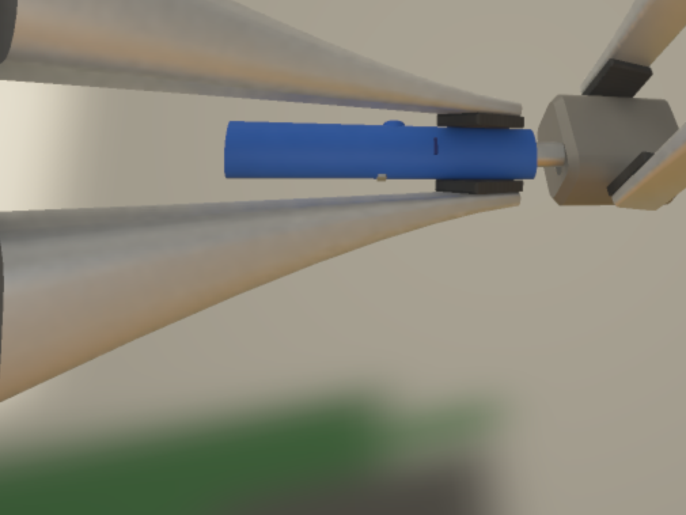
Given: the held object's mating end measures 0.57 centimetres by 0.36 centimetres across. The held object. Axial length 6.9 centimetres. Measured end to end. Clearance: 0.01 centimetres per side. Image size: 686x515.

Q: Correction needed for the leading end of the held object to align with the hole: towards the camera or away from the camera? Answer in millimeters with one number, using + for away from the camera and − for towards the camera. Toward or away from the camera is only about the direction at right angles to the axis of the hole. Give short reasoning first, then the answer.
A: Leading end at [561, 154], hole at [557, 163]
Gap along the axis ≈ 0.2 mm
Pushed straight in, it lands at [562, 154]
Its miss has a component of 4.7 px towards the camera
Scale that way ≈ 1.59 px/mm
Offset = 4.7 / 1.59 = 3.0 mm
=> +3.0
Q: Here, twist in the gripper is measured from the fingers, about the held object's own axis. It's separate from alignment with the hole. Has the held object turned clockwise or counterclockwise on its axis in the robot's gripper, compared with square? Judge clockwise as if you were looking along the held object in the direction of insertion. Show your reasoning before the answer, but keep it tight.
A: Across its leading end, its midline runs from [560, 143] to [563, 166]
Square in the fingers, that would run from [562, 142] to [561, 167]
So it's rolled about 20° counterclockwise
=> Counterclockwise
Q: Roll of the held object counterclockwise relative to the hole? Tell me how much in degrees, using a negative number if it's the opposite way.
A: -16
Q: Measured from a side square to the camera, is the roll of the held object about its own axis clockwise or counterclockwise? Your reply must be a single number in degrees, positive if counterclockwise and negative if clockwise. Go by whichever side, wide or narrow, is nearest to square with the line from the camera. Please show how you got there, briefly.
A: Across its leading end, its midline runs from [560, 143] to [563, 166]
Square to the camera, that would run from [562, 142] to [561, 167]
So it's rolled about 20° counterclockwise
=> +20
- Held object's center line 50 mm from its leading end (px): [329, 150]
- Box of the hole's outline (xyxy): [553, 151, 561, 175]
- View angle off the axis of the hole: 69°
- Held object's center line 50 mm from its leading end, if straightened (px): [329, 150]
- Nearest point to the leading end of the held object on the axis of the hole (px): [557, 163]
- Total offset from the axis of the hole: 3.6 mm
